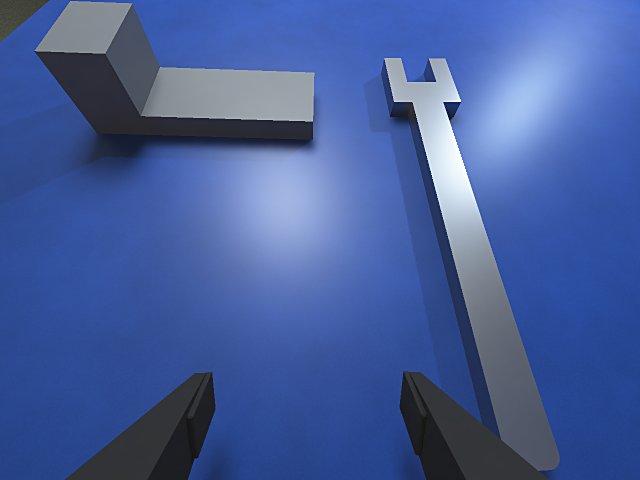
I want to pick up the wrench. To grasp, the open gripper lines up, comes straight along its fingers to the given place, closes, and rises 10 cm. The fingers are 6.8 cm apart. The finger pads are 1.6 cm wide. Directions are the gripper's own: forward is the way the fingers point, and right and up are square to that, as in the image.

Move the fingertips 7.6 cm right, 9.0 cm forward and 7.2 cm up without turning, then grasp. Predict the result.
It's held firmly, and lifts cleanly.

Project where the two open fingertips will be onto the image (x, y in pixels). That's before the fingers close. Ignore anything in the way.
[384, 170] and [500, 172]
